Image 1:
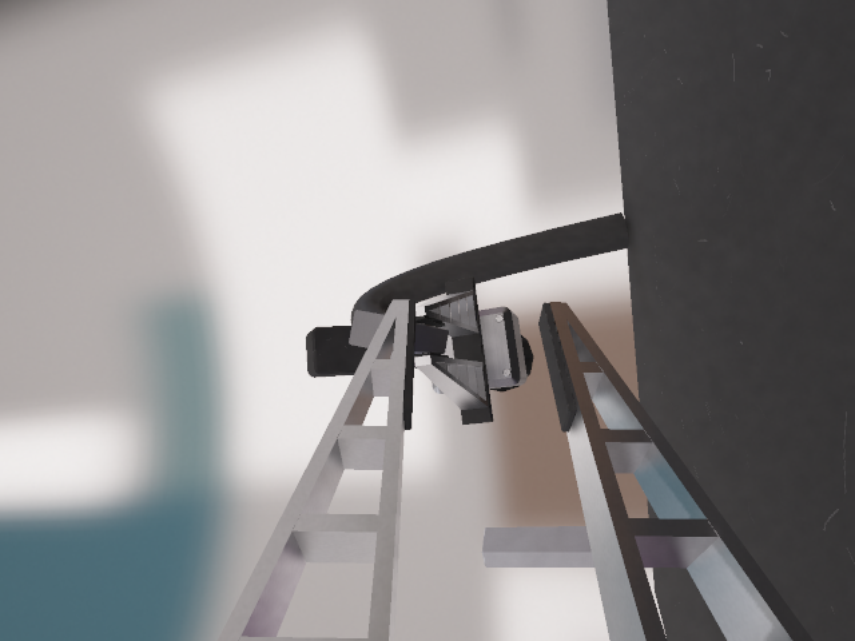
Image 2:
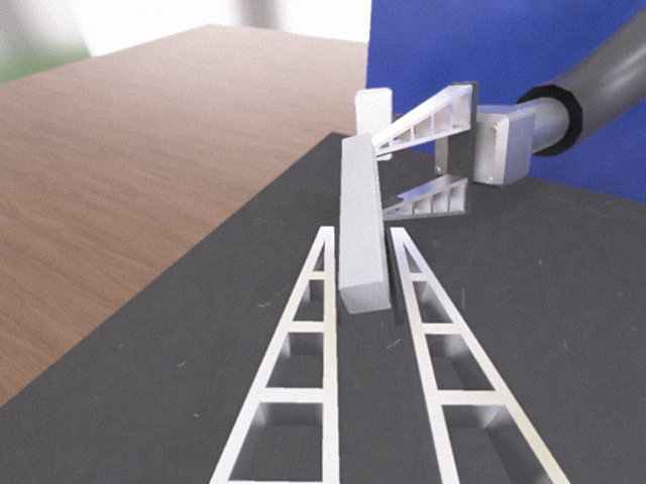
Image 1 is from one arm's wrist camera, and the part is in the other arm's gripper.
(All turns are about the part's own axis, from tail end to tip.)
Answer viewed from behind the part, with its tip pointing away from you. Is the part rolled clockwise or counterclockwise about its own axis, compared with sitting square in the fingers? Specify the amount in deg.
counterclockwise, 19°
